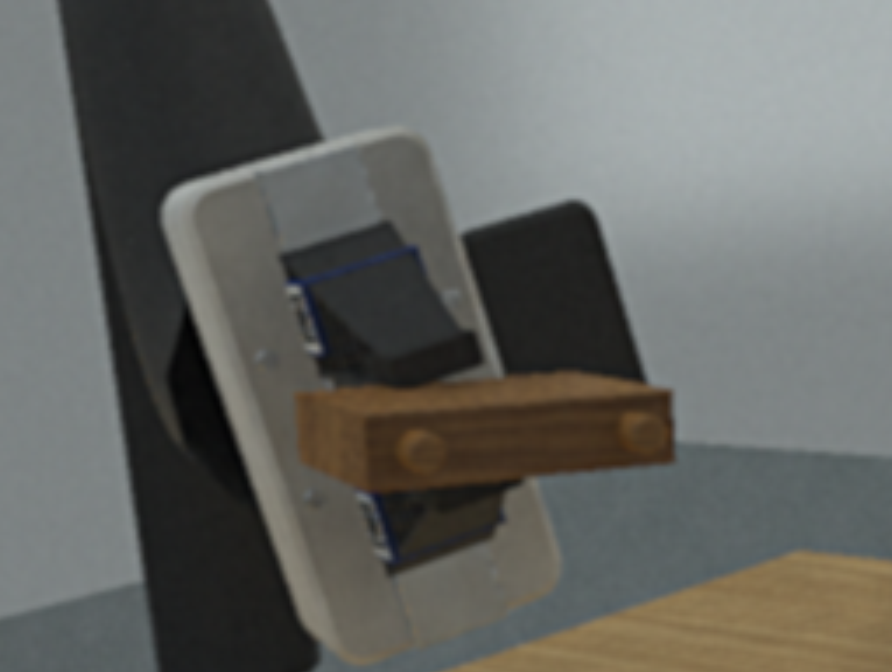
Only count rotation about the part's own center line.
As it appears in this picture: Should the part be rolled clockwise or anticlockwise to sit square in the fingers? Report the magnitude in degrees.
anticlockwise, 15°
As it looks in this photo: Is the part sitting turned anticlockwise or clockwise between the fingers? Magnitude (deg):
clockwise, 15°
